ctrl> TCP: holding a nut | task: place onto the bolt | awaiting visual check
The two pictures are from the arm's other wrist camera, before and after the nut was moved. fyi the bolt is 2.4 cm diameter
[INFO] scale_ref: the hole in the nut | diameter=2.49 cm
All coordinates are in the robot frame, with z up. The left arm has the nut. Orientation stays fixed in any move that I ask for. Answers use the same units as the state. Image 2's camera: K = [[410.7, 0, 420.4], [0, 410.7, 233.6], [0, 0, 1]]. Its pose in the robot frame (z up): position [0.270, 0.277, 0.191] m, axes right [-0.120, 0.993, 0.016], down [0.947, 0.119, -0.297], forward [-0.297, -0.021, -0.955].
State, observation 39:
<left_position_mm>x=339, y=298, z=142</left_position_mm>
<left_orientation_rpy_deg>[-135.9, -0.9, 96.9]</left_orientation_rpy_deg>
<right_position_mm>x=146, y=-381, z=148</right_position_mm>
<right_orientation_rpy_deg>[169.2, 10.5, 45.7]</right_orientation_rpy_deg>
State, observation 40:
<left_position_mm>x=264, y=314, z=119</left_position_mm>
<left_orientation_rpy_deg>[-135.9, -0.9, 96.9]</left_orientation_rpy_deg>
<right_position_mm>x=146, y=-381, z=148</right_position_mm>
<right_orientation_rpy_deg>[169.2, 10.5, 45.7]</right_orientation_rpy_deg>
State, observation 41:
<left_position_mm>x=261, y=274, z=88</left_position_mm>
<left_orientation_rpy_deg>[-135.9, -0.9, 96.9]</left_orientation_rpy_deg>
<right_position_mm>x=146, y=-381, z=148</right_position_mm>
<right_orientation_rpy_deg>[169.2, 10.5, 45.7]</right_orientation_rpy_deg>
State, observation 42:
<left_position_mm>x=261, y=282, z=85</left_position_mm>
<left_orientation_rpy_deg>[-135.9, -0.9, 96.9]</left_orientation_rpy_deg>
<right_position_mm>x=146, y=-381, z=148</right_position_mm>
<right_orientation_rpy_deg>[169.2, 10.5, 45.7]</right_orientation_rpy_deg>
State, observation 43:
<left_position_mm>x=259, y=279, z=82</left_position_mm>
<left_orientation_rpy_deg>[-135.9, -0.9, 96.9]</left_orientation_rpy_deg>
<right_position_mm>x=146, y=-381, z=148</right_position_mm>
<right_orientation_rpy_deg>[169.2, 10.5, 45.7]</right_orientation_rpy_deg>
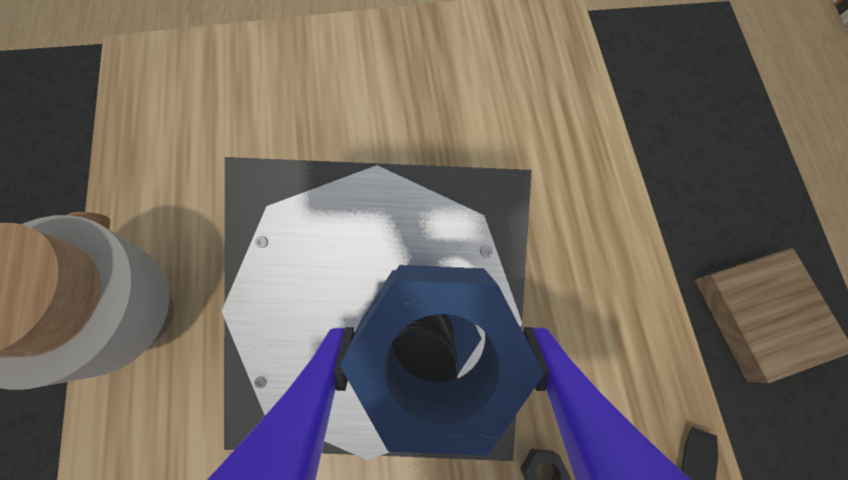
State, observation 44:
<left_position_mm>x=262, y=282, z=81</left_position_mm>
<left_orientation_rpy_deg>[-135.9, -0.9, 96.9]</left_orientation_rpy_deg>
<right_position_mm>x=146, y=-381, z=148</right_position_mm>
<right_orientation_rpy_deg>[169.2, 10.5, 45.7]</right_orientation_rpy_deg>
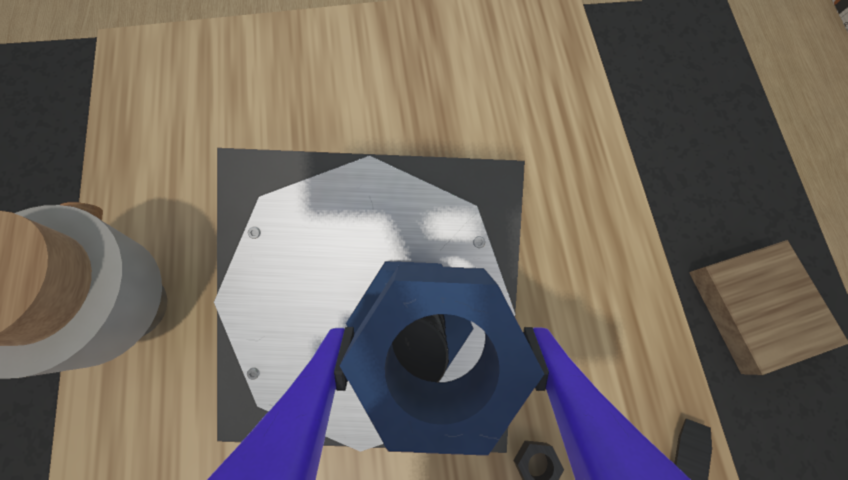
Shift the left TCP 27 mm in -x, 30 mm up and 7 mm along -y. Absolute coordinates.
x=235, y=275, z=111
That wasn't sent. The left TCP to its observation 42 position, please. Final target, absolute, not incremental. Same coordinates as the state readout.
x=261, y=282, z=85
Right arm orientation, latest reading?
[169.2, 10.5, 45.7]
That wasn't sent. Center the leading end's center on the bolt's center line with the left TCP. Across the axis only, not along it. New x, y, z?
x=269, y=274, z=78
